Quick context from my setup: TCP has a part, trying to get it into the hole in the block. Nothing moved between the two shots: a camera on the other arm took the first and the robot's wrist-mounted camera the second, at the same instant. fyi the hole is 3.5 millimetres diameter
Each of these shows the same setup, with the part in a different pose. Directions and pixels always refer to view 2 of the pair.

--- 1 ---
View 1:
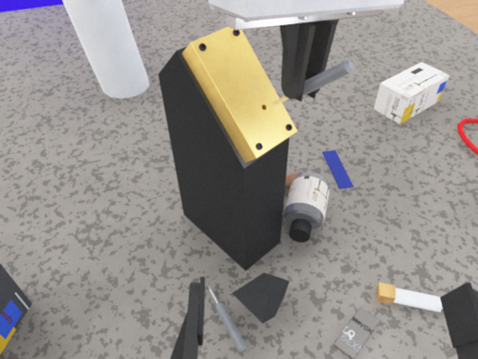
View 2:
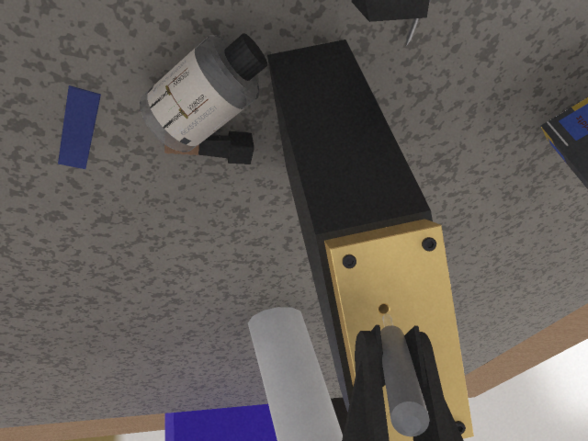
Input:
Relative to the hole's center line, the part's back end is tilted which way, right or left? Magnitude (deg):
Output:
left, 11°
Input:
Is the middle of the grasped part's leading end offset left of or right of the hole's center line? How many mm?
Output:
left, 1 mm
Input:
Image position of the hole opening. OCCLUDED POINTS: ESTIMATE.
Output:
(384,309)

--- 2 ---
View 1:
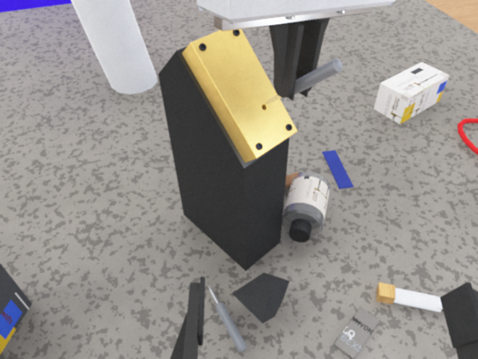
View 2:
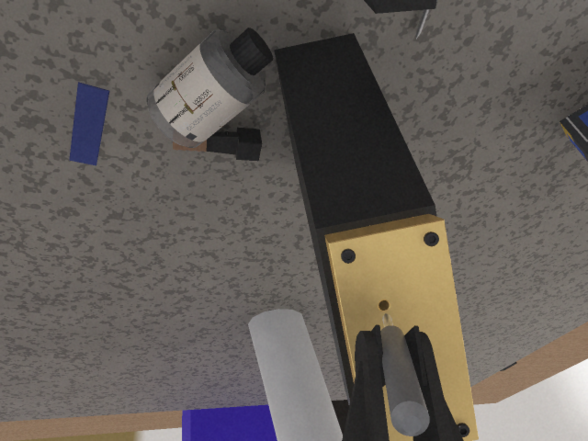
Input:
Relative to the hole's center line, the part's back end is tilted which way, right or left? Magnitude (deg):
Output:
left, 9°
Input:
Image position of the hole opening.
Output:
(384,305)
